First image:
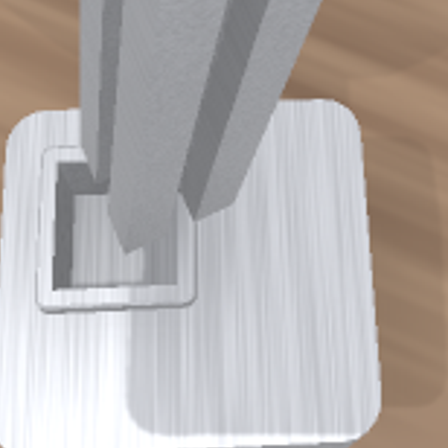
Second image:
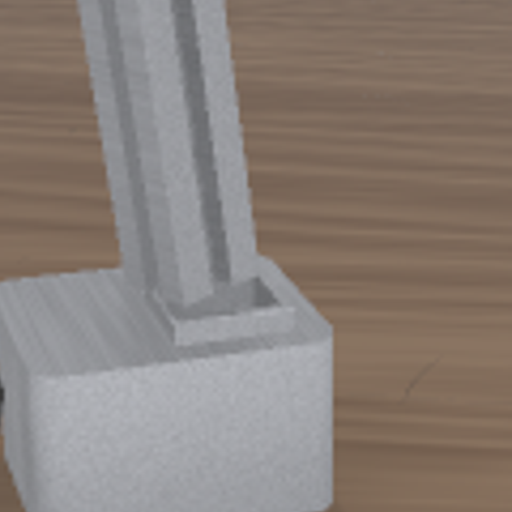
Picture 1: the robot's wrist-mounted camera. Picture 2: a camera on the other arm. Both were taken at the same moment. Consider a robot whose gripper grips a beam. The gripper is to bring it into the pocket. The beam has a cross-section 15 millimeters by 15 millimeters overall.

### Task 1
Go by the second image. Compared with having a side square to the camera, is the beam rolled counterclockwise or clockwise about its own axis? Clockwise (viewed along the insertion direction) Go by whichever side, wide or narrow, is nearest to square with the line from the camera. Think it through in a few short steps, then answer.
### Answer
Across its tip, its midline runs from [154, 294] to [230, 263]
Square to the camera, that would run from [145, 285] to [240, 272]
So it's rolled about 35° counterclockwise
=> Counterclockwise

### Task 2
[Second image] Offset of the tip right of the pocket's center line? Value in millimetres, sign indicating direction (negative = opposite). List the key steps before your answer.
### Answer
Tip at [193, 278], pocket at [220, 293]
Gap along the axis ≈ 5.0 mm
Pushed straight in, it lands at [194, 307]
Its miss has a component of 26.3 px left
Scale that way ≈ 6.29 px/mm
Offset = 26.3 / 6.29 = 4.2 mm
=> -4.2

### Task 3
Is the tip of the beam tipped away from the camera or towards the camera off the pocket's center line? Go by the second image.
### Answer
Away

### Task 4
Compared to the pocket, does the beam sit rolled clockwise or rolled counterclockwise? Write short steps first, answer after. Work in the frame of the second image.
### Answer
Across its tip, its midline runs from [154, 294] to [230, 263]
Matched to the pocket, that would run from [146, 288] to [238, 268]
So it's rolled about 23° counterclockwise
=> Counterclockwise

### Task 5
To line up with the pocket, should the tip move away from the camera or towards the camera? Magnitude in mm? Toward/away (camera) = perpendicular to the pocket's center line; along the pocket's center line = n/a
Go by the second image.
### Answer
6.0 mm away

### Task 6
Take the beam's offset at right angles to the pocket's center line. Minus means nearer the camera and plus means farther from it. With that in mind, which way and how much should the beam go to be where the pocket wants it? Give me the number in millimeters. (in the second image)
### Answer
+6.0 mm

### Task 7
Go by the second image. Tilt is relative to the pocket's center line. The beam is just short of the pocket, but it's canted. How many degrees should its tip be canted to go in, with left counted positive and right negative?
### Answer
+6°
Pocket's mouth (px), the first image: [116, 221]
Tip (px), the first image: [156, 174]
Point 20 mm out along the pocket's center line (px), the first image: [100, 186]
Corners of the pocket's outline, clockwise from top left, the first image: [56, 162], [177, 156], [178, 284], [51, 290]
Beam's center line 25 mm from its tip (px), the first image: [167, 119]
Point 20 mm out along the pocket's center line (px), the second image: [216, 176]
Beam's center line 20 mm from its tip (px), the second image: [175, 160]
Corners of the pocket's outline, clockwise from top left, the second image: [159, 281], [253, 270], [281, 304], [184, 316]
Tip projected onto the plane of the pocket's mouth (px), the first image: [158, 182]
